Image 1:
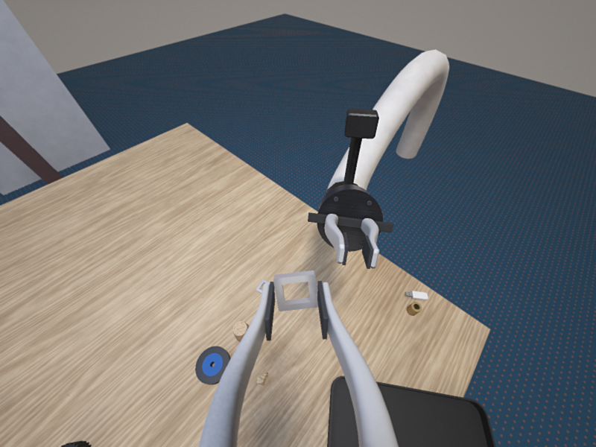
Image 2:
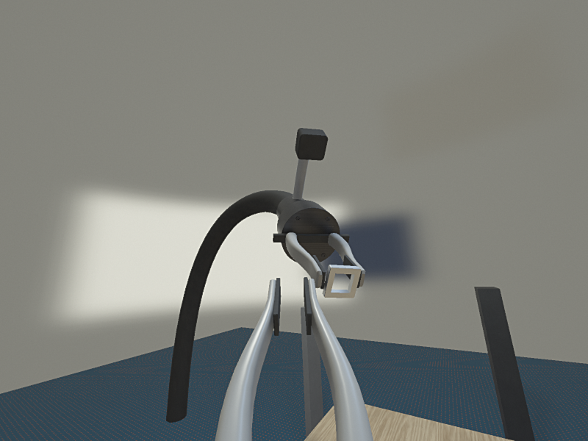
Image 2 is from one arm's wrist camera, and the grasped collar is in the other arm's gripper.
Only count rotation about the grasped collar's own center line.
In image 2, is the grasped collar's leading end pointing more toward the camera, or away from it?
Toward
